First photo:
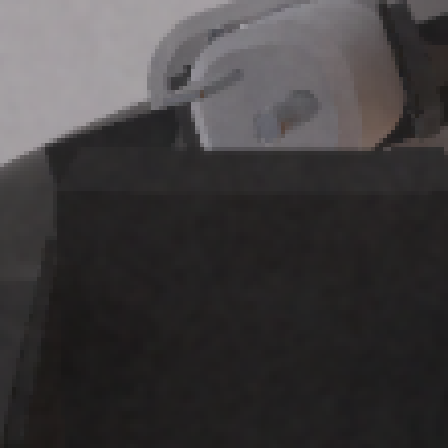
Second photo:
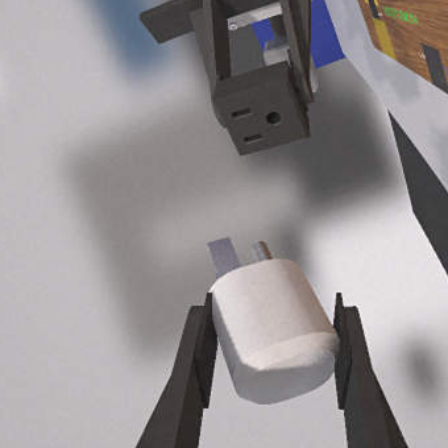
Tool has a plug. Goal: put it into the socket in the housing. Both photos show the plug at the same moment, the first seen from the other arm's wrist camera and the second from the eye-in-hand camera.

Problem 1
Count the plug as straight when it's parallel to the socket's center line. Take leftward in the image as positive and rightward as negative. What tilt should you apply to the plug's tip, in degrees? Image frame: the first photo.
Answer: -20°
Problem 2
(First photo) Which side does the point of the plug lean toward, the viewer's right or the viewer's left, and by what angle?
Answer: The viewer's left, 20°
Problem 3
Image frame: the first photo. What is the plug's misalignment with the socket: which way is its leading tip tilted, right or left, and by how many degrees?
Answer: Left, 20 degrees
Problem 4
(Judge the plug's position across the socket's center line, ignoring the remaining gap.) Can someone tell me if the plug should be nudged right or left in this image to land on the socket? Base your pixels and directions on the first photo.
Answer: It should be nudged right.
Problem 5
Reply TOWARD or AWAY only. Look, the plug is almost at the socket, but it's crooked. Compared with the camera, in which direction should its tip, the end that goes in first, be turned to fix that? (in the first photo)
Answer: TOWARD
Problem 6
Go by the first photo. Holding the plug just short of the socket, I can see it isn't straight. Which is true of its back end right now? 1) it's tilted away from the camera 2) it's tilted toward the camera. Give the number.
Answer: 2
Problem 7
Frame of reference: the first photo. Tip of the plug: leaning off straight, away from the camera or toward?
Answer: Away
